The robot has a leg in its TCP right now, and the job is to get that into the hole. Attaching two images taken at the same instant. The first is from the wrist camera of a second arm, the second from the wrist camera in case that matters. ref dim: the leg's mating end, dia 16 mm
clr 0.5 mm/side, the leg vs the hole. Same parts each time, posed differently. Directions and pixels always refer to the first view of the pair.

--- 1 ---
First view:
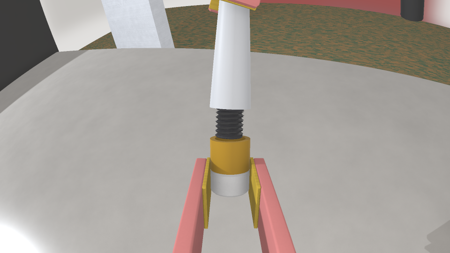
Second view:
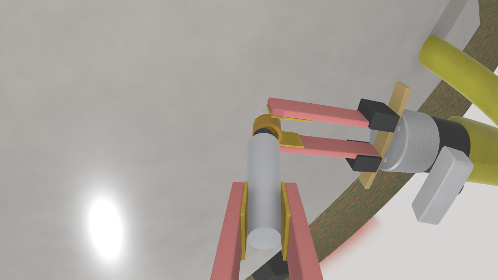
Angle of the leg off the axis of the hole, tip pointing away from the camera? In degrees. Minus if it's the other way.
0

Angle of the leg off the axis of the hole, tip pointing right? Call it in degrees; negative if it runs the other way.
-2
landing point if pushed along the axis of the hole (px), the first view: (228, 137)
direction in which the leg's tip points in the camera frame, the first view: [-0.04, 0.99, 0.16]

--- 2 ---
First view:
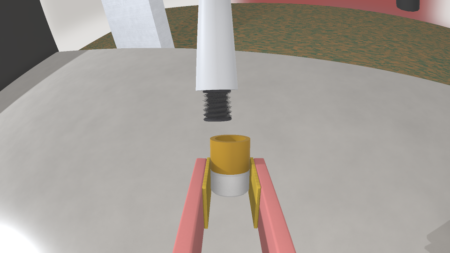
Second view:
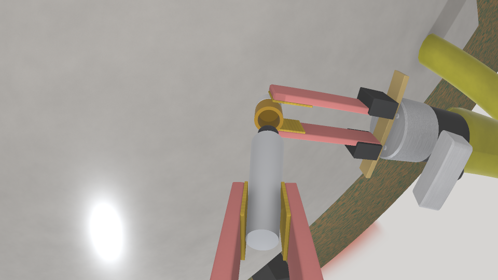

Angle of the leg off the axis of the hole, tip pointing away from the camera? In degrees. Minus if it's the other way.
-1

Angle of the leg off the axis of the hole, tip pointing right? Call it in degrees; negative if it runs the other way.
2
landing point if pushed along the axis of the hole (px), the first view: (217, 138)
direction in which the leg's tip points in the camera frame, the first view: [0.03, 0.99, 0.13]
